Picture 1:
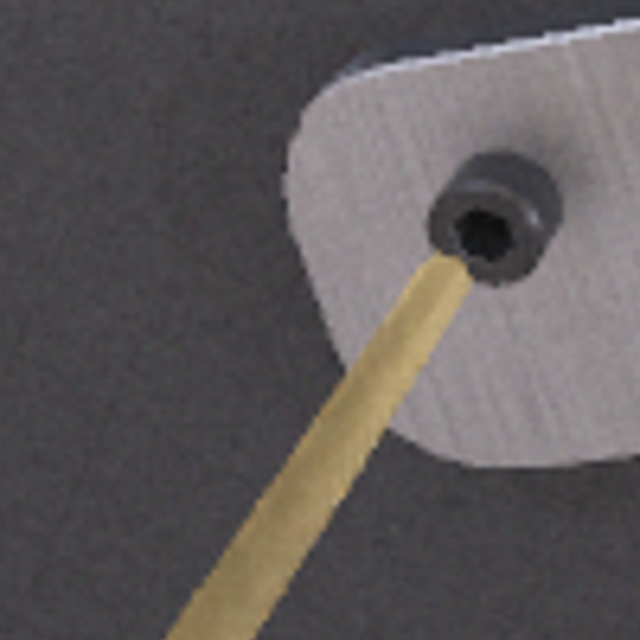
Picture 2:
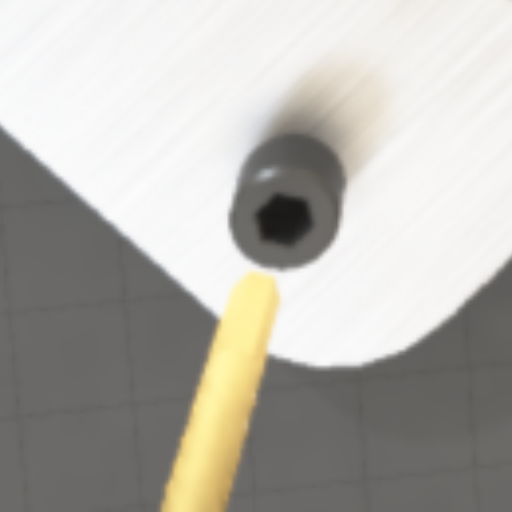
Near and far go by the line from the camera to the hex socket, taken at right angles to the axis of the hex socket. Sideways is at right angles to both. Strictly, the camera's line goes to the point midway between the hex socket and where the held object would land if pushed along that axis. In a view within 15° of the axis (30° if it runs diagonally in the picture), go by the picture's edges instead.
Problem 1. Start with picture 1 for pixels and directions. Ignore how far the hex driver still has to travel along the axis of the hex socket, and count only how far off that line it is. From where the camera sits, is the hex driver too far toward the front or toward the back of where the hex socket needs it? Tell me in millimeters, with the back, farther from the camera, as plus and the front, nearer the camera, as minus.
-1.1 mm

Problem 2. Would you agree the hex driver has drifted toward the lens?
Yes

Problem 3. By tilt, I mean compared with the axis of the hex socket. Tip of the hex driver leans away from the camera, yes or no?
Yes

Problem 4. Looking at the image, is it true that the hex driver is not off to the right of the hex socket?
Yes

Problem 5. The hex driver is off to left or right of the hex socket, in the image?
Left

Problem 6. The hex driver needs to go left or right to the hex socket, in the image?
Right
